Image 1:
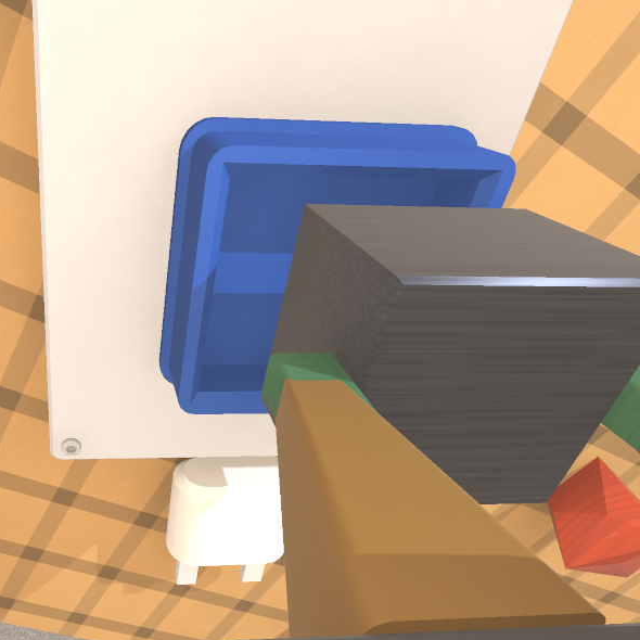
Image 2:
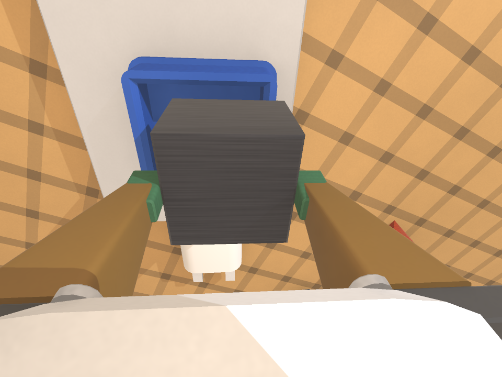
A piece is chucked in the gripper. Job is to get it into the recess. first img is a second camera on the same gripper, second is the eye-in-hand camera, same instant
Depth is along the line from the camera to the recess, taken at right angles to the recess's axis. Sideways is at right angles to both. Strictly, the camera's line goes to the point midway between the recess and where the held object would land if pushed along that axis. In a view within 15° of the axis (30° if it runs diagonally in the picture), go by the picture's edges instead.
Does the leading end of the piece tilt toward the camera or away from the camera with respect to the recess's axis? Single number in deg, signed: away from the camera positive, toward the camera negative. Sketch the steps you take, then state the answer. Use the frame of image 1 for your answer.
If it were straight, the piece would be seen about 39° from end-on
It's seen about 39° from end-on
Its tail end leans 39 - 39 = 0°
So: 0
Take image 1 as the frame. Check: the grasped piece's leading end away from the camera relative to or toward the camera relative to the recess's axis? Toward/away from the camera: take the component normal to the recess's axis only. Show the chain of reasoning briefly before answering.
Image 1: leading end at (379, 309), recess at (329, 300)
Image 2: leading end at (229, 149), recess at (204, 145)
Let g be the gap along the axis, d the offset away from image 1's camera, and s the offset to the right in image 1
s ≈ 5.1 mm
In image 1 it looks 7.5 mm out along the axis: 0.57 g + 0.82 d - 0.03 s = 7.5
In image 2 it looks 9.8 mm across the axis (right is positive): 0.9 d + 0.45 s = 9.8
Solving: g = 1.4 mm, d = 8.3 mm
So: Away
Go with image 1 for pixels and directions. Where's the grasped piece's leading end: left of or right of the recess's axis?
Right
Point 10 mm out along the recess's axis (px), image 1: (351, 324)
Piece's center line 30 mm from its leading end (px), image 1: (474, 399)
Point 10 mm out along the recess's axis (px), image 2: (202, 156)
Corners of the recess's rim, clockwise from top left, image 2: (135, 84), (264, 87), (257, 190), (156, 191)
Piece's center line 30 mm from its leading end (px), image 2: (229, 192)
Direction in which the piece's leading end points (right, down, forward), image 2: [-0.07, -0.56, 0.83]
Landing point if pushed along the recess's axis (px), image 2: (229, 148)
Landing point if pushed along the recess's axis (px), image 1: (375, 306)
